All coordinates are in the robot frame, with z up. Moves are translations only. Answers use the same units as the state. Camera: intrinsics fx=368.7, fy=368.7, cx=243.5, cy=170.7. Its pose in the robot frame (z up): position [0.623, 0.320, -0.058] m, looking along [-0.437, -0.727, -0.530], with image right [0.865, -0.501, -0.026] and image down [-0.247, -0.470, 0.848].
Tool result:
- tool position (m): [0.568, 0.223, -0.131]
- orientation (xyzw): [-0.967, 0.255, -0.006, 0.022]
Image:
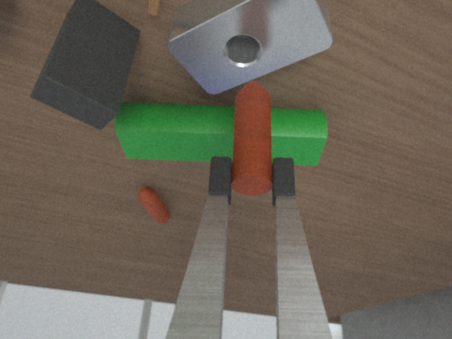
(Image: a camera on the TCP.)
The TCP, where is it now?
[0.568, 0.223, -0.131]
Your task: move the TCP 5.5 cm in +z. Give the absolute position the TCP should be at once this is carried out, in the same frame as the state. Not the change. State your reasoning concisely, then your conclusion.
Now at [0.568, 0.223, -0.131]
Move by [0.000, 0.000, 0.055]
x: 0.568 + 0.000 = 0.568
y: 0.223 + 0.000 = 0.223
z: -0.131 + 0.055 = -0.076
So: [0.568, 0.223, -0.076]
